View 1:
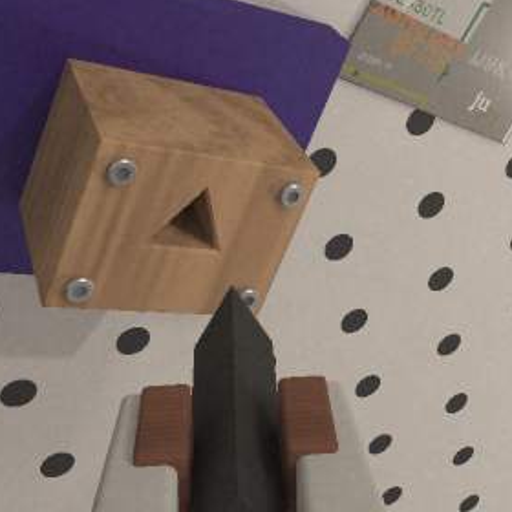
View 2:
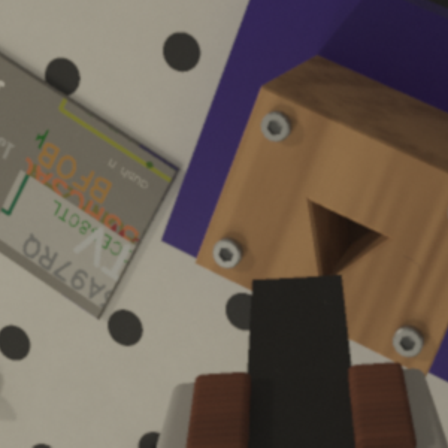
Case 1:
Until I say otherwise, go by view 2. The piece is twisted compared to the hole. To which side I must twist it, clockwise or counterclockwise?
Clockwise

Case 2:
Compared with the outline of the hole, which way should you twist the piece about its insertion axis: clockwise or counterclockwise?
Twist it clockwise.

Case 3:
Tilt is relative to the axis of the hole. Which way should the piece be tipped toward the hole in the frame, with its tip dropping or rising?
dropping

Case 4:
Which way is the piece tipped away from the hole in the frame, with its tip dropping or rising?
rising

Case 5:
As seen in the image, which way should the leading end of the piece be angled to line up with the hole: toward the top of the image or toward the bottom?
bottom

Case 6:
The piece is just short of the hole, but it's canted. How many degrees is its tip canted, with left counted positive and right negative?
+18.0°

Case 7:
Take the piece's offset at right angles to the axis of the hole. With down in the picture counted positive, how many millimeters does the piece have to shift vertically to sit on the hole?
1 mm

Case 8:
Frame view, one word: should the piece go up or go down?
down
